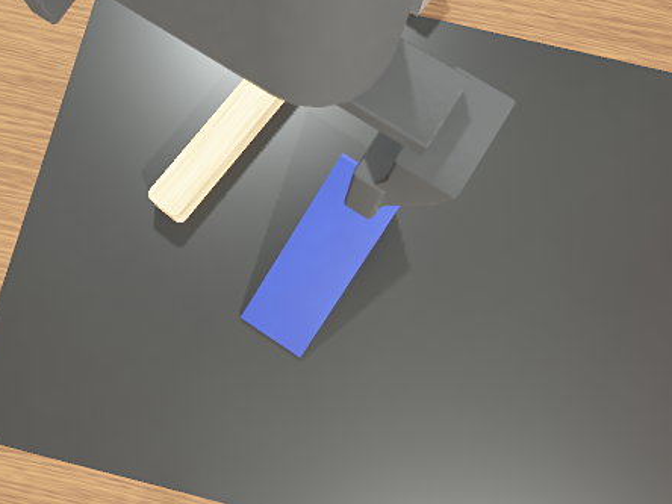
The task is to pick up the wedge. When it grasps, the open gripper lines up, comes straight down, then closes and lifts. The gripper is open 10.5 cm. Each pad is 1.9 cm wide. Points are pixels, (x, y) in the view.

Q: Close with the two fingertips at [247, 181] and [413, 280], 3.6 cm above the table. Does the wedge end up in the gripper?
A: No.
